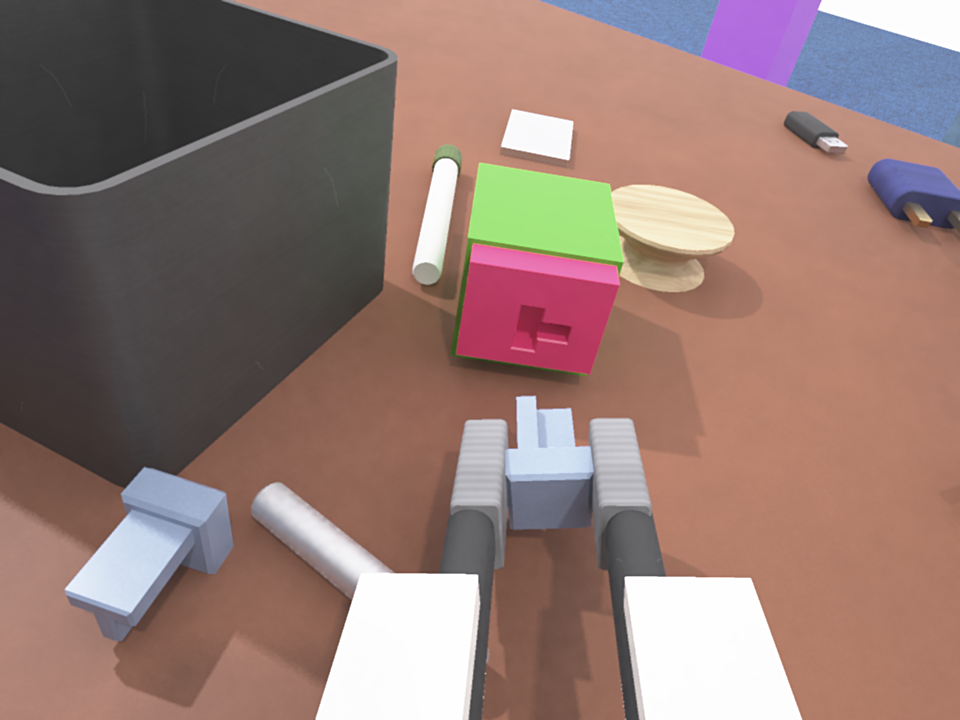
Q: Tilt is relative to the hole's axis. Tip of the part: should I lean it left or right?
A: Right.
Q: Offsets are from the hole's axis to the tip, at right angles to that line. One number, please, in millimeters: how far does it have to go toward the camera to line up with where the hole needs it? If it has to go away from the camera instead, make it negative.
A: +3.3 mm
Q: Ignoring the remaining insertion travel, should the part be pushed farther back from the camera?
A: No.
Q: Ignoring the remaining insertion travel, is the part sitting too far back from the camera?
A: Yes.
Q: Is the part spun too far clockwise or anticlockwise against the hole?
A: anticlockwise
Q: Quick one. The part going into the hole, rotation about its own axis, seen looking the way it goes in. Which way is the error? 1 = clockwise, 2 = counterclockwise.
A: 2
